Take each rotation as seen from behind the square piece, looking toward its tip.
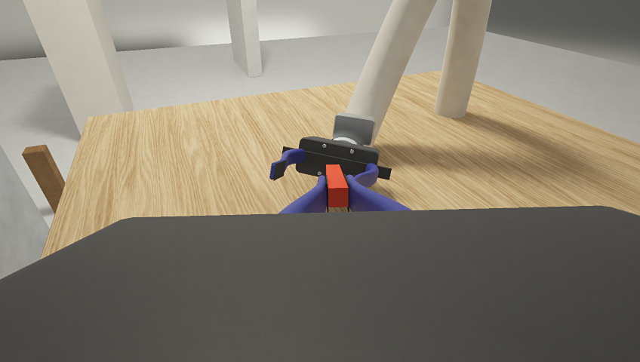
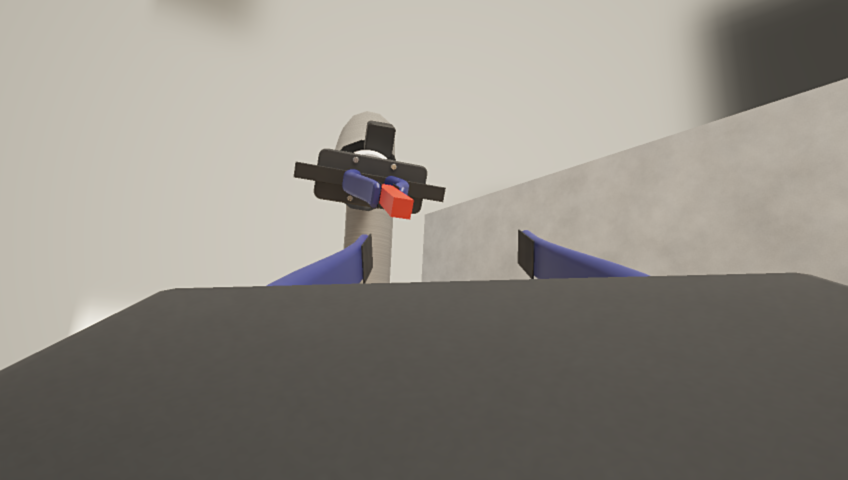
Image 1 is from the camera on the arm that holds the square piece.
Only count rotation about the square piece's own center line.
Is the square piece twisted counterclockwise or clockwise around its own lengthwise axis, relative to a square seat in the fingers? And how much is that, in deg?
clockwise, 1 degree
